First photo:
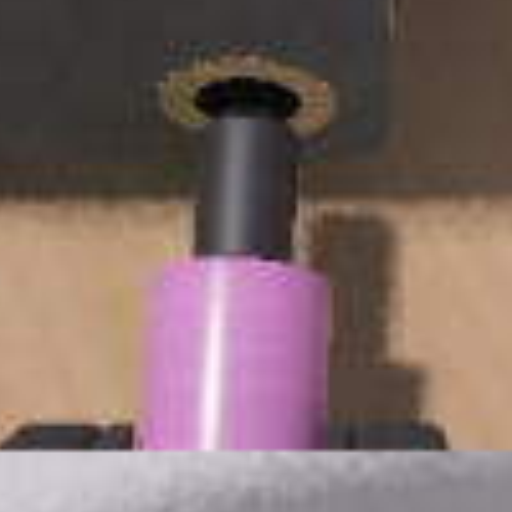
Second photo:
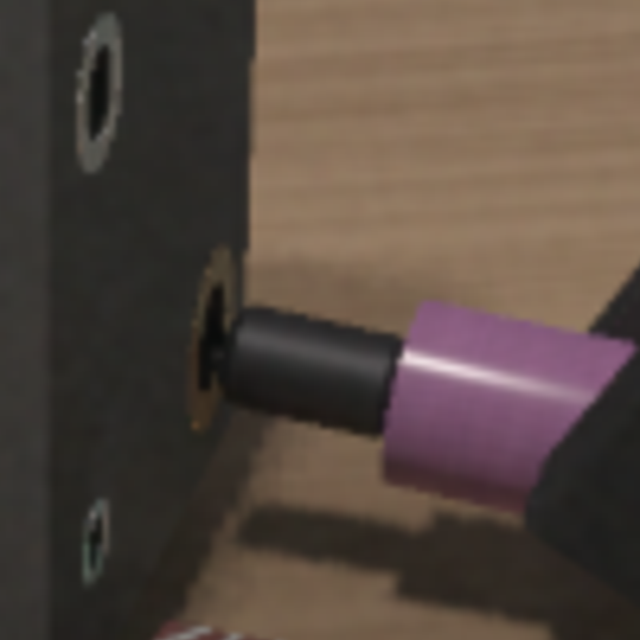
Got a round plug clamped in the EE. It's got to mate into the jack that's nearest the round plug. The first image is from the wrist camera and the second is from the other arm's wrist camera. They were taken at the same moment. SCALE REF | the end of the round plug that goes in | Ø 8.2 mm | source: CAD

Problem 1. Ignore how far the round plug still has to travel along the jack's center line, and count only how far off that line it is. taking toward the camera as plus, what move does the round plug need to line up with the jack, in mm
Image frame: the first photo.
+1.0 mm
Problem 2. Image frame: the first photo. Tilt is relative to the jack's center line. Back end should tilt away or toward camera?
toward
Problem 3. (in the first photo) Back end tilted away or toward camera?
away
